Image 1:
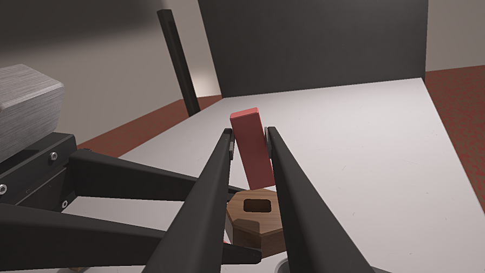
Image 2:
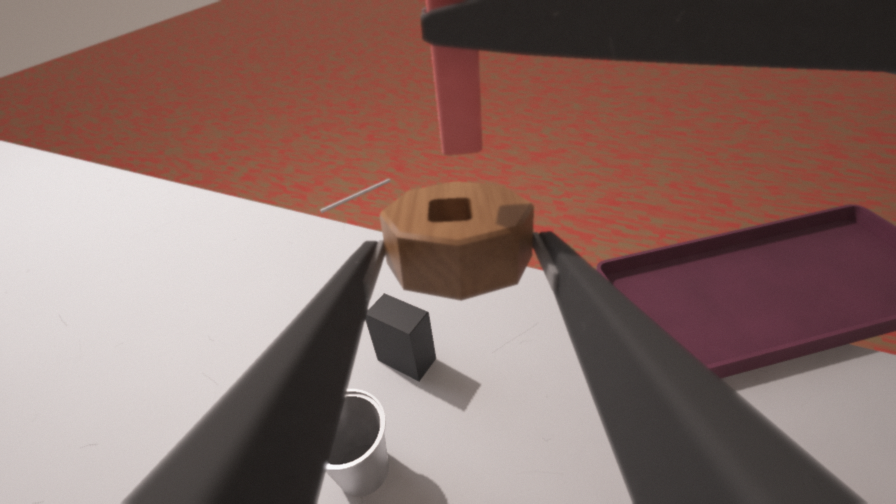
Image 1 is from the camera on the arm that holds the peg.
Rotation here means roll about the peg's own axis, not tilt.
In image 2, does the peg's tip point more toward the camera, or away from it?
away
